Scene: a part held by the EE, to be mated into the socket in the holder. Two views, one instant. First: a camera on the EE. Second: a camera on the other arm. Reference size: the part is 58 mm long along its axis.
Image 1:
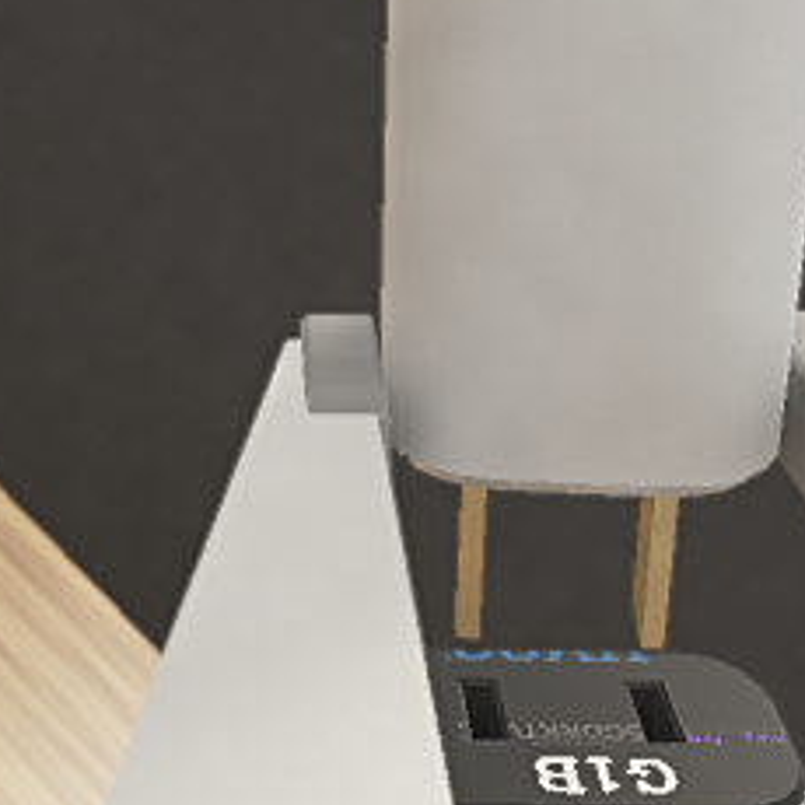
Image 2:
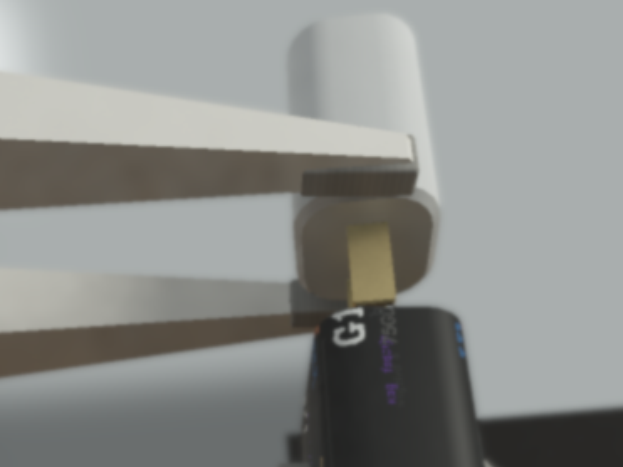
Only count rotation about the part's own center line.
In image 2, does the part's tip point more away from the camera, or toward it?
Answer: toward
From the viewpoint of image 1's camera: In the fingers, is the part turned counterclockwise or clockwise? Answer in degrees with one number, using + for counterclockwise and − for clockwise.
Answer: -7
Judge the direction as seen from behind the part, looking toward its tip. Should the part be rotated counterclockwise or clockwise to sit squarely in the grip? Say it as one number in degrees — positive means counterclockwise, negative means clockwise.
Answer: 7
